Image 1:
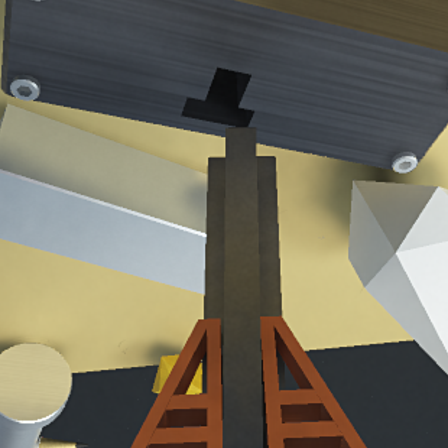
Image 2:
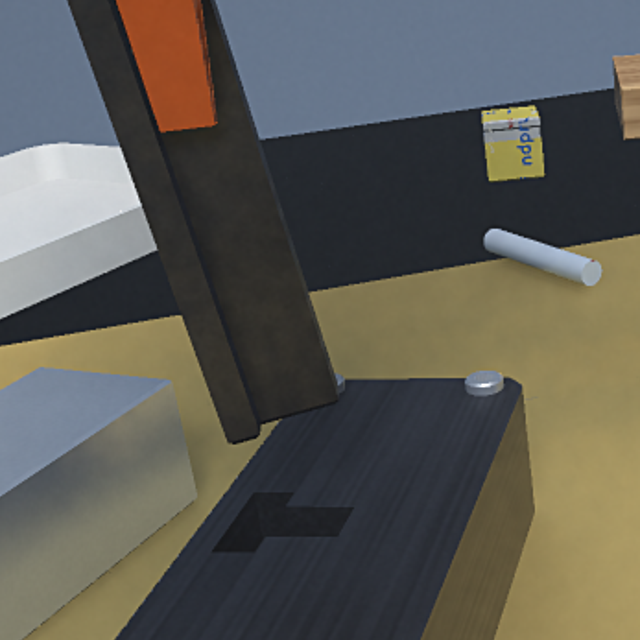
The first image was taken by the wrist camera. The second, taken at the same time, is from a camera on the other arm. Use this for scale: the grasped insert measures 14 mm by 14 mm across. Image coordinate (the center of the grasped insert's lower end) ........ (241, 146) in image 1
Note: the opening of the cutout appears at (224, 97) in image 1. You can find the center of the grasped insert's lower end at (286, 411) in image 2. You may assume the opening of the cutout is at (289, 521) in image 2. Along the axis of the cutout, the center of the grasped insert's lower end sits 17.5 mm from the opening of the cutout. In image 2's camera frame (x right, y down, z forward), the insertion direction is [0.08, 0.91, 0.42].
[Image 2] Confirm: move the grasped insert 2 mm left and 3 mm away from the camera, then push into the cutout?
No. Swing the grasped insert's tail end 8° right and 3° toward the camera, pivoting on its leading end. Roll it 19° clockwise, as seen from its tail end. Then make that move, and guide it straight in.
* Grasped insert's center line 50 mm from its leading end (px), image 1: (243, 396)
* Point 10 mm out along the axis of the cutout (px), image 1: (225, 129)
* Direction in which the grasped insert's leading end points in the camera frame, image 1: [0.00, -0.83, 0.55]
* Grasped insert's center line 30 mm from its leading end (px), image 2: (210, 187)
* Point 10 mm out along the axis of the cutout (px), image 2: (276, 455)
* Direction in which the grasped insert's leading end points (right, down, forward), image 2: [0.22, 0.89, 0.40]
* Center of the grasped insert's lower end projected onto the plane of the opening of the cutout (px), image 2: (308, 529)
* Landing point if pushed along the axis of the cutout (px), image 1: (238, 88)
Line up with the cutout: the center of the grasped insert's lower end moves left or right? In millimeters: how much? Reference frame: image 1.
Left, 3 mm
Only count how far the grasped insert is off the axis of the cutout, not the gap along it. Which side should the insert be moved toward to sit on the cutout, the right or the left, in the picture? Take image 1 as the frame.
left
